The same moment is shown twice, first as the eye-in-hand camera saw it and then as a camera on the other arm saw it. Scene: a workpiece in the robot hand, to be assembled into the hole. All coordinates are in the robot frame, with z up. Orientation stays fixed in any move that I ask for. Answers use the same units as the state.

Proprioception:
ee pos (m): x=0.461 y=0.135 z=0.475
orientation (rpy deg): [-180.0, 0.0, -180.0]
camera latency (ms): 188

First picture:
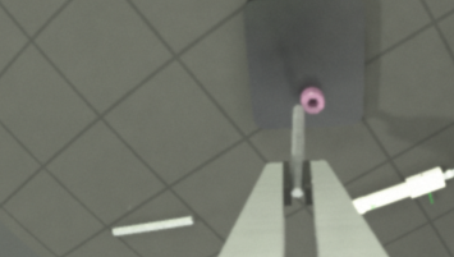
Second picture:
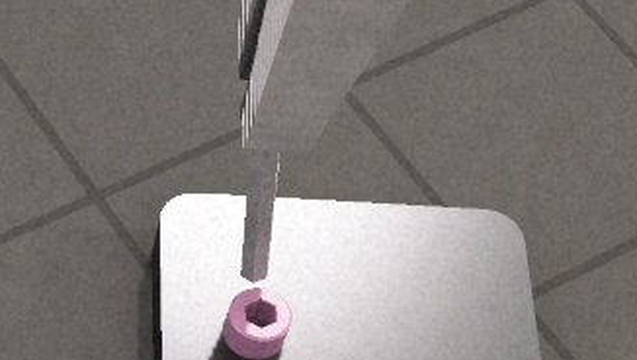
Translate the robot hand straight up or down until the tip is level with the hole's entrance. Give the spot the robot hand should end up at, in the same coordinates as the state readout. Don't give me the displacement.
x=0.461 y=0.135 z=0.473
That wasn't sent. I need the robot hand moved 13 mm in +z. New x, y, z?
x=0.461 y=0.135 z=0.488
